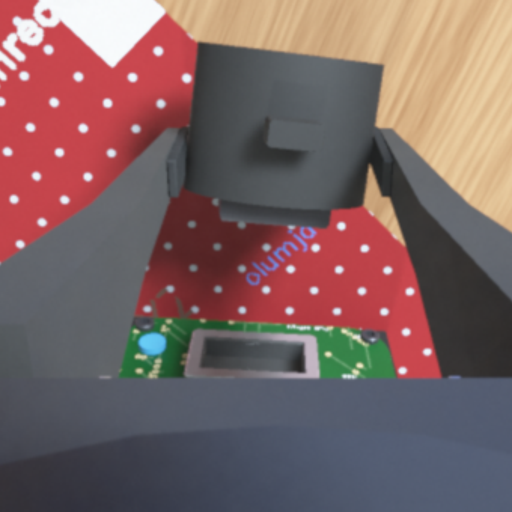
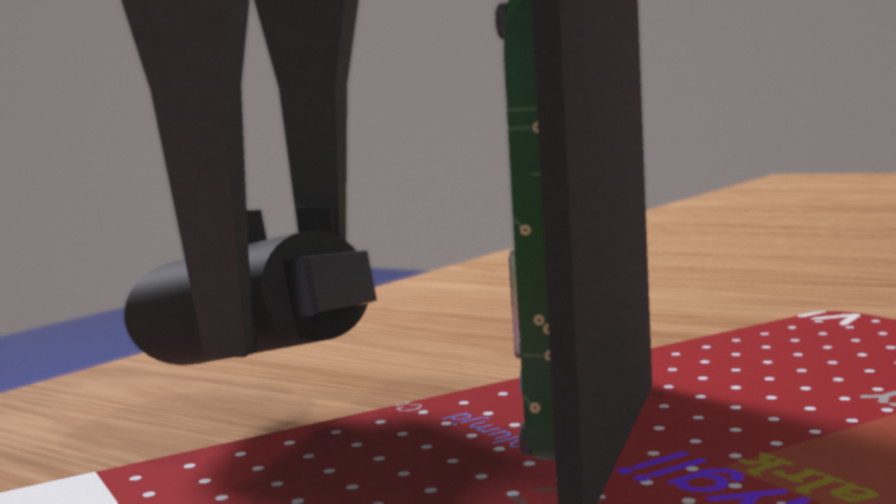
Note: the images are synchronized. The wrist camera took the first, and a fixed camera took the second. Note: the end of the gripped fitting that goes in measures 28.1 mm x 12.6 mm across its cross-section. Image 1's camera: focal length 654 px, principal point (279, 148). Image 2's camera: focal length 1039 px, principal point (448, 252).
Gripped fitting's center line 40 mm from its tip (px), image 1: (291, 65)
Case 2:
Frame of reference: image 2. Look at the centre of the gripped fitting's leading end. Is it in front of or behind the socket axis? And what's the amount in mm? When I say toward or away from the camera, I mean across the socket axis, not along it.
Behind, 2.2 mm
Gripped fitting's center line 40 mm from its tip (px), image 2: (202, 309)
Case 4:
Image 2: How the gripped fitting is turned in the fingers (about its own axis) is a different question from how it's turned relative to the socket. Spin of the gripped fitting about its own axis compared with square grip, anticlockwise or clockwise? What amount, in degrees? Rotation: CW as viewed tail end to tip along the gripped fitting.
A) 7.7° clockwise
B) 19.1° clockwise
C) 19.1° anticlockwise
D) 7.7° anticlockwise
D
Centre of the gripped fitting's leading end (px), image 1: (271, 218)
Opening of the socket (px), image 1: (253, 354)
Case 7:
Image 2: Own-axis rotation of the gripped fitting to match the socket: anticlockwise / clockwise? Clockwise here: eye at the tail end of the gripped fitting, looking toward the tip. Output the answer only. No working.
Clockwise
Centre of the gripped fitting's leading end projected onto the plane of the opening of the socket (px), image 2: (535, 278)
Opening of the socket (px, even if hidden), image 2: (533, 287)
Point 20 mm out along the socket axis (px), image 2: (443, 288)
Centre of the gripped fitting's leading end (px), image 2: (344, 279)
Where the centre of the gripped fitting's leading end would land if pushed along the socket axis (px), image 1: (262, 358)
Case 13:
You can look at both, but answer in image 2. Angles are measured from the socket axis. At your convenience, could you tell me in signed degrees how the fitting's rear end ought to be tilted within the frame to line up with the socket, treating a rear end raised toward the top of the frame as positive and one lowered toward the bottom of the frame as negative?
+10.0°
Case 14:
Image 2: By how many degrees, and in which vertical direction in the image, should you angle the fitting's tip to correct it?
10.0° down
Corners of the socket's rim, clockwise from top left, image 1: (206, 337), (302, 342), (303, 371), (201, 366)
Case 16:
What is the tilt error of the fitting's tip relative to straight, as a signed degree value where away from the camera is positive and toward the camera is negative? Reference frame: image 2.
-5.4°
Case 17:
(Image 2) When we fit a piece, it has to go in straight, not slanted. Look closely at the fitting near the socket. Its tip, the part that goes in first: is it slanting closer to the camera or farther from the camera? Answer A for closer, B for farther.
A
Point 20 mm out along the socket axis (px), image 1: (257, 294)
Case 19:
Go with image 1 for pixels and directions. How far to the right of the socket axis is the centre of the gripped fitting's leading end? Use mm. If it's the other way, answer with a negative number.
+2.5
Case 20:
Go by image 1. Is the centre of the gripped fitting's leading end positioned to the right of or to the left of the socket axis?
Right
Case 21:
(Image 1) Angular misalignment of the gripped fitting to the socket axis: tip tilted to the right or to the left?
Left
